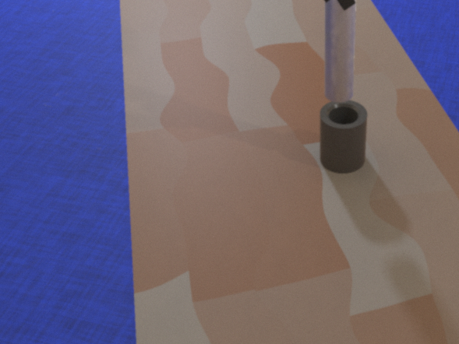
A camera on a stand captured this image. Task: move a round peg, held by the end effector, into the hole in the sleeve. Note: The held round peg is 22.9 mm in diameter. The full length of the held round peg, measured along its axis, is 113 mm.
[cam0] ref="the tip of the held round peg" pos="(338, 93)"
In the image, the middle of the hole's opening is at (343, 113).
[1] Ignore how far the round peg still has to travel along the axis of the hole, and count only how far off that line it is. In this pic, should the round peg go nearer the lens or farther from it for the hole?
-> Farther
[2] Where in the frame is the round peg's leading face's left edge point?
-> (324, 93)
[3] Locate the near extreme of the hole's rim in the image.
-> (343, 122)
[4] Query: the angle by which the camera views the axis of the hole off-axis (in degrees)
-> 52.4°
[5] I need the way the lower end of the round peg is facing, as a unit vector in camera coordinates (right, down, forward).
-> [-0.01, 0.80, 0.60]
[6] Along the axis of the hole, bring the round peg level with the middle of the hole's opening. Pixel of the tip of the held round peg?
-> (338, 116)
